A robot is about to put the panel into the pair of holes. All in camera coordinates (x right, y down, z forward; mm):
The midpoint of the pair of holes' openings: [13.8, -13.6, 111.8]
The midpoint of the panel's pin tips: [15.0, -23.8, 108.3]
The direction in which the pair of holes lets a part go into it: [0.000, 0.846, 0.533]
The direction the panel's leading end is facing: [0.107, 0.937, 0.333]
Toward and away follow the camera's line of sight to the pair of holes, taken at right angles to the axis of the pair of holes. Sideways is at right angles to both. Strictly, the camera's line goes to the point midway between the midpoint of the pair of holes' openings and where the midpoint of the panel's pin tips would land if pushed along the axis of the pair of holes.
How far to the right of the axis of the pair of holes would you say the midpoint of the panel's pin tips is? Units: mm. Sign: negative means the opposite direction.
0.9

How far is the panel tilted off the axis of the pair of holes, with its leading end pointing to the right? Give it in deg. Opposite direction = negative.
8

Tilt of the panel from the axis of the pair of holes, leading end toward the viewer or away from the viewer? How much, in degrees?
12 degrees toward

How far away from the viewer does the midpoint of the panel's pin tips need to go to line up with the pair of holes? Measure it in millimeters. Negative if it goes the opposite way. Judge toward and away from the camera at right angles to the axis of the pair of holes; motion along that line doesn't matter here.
-2.6
